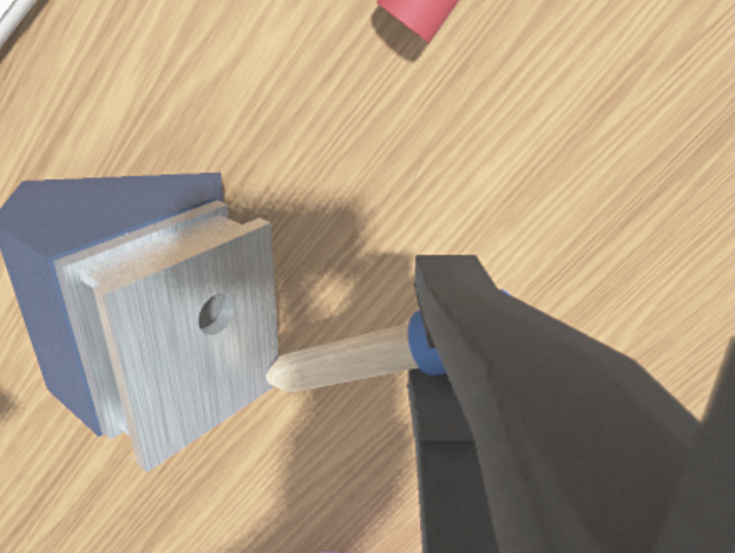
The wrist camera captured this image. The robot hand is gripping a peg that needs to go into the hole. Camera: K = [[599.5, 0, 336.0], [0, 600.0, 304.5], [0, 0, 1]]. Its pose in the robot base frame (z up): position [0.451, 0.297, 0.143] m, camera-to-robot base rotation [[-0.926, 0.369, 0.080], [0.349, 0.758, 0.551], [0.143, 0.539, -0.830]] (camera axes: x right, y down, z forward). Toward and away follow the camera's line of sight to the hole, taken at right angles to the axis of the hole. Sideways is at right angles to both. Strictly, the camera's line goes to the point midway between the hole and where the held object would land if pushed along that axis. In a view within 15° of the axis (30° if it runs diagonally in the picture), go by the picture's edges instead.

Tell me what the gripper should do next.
Swing the peg's rear end 30 degrees down in the image and 18 degrees farther from the camera, pivoting on its leading end. Shift the peg 7 mm up in the image and 31 mm closer to the camera. Then push it straight in.
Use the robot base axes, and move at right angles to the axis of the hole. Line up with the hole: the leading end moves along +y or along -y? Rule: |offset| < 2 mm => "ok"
-y
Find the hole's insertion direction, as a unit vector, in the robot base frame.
[0.60, -0.23, -0.76]
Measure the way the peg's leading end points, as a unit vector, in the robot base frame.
[0.84, 0.24, -0.49]
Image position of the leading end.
[272, 376]
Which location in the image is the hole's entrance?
[216, 314]
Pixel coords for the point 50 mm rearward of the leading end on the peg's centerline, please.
[408, 346]
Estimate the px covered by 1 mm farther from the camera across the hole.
2.6
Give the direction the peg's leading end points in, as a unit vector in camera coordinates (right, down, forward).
[-0.76, 0.23, 0.61]
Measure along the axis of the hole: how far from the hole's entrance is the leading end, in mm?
4 mm
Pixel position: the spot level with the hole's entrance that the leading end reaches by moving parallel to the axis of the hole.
[263, 371]
